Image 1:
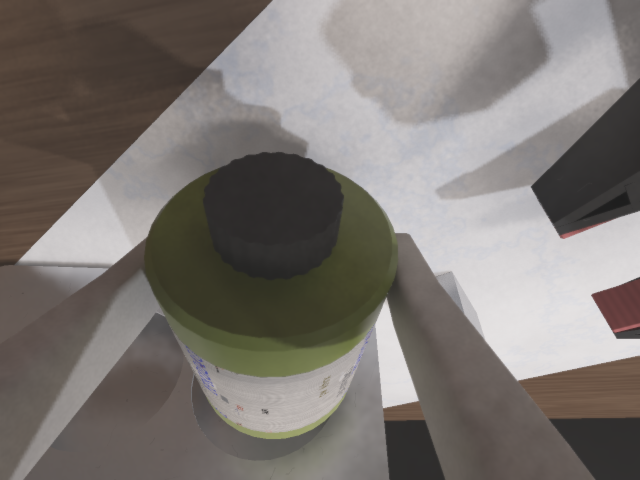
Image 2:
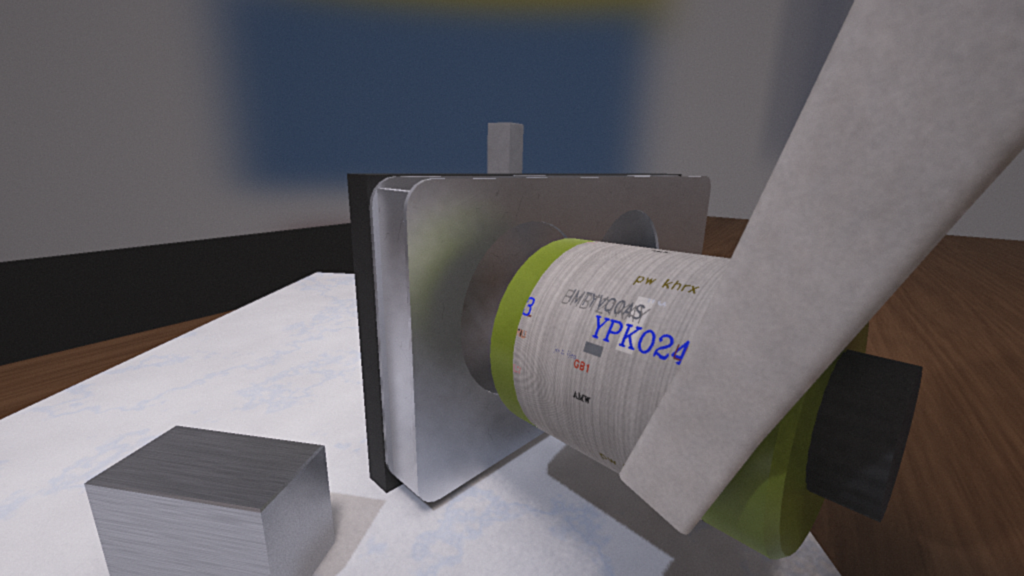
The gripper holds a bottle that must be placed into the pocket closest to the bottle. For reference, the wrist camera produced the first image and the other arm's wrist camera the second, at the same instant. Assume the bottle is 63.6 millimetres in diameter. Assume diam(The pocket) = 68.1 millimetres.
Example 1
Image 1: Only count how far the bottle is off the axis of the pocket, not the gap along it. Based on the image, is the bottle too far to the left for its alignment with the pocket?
No

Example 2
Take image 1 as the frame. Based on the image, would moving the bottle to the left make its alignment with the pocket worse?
No

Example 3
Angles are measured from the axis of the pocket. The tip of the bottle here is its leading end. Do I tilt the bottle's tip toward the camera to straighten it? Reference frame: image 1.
Yes.

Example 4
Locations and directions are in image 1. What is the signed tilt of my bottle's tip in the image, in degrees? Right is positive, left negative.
-3.0°

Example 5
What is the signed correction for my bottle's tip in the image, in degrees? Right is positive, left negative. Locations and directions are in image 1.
3.0°

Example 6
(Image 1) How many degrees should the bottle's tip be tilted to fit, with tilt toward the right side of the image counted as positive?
3.0°
